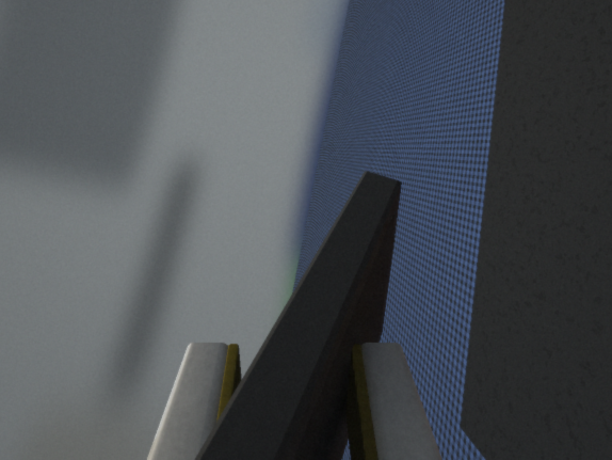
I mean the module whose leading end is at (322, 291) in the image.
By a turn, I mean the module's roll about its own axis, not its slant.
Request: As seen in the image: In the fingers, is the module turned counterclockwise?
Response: No
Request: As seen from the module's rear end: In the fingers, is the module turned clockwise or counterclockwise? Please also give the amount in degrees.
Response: Counterclockwise, 28°
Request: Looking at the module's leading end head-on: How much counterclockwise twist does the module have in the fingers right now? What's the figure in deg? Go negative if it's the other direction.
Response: -28
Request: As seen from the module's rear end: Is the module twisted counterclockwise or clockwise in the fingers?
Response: Counterclockwise
